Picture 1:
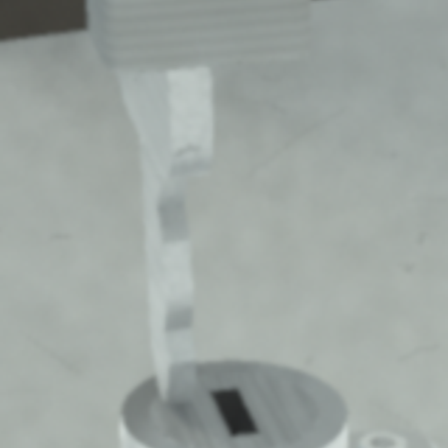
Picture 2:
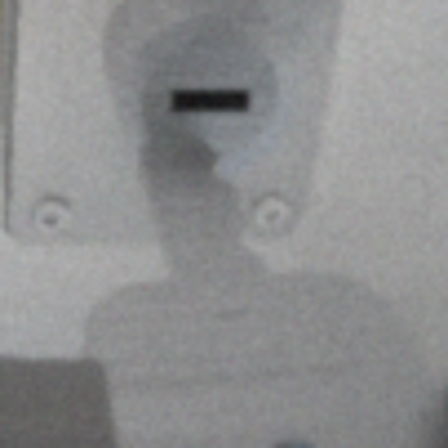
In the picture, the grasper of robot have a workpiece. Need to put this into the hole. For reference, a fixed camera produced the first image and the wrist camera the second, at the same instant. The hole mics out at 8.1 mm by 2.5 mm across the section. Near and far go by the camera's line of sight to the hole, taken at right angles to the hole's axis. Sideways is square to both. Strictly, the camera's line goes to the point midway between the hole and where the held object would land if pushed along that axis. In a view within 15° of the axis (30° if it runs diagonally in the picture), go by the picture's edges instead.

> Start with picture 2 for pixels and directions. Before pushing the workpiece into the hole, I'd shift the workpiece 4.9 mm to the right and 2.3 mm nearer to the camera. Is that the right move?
No. Swing the workpiece's back end 3° nearer to the camera, pivoting on its tip. Then make that move, and push it straight in.
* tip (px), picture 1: [176, 395]
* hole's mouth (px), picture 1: [234, 412]
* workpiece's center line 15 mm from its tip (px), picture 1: [167, 233]
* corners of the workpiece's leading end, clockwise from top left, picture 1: [159, 390], [186, 387], [192, 400], [165, 404]
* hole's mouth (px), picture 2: [210, 100]
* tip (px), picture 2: [172, 139]
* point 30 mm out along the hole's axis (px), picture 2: [293, 287]
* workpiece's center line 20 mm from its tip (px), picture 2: [217, 265]
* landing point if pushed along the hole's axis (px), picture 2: [172, 138]
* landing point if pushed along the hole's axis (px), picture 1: [176, 398]
